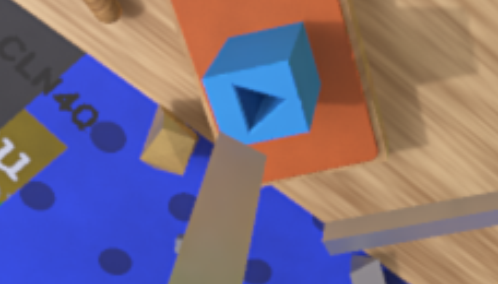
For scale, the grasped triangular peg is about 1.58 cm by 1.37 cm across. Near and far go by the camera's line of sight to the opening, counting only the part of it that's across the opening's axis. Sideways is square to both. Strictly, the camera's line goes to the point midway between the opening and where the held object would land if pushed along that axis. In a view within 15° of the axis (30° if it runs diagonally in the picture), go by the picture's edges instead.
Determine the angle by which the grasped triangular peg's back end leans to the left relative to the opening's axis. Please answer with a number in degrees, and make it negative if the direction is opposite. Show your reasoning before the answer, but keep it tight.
Leading end at [235, 154]
50 mm back along its center line: [207, 258]
If it were straight, that would be at [194, 254]
The difference has a component of 14.2 px to the right
At about 4.34 px/mm, that's 14.2 / 4.34 = 3.3 mm
Its back end leans asin(3.3 / 50) = 4° that way, so its leading end points to the left
Final answer: -4
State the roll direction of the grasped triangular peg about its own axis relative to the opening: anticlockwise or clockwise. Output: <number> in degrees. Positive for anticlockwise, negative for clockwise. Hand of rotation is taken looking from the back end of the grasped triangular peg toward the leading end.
-16
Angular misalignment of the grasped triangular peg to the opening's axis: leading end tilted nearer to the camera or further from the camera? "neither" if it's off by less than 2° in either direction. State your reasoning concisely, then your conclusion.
If it were straight, the grasped triangular peg would be seen about 30° from end-on
It's seen about 30° from end-on
Its back end leans 30 - 30 = 0°
Final answer: neither
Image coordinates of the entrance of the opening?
[256, 106]
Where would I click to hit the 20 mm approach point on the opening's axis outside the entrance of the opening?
[246, 131]
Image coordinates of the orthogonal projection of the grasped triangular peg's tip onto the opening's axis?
[235, 157]
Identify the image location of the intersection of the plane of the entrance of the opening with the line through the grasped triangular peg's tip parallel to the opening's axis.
[257, 103]
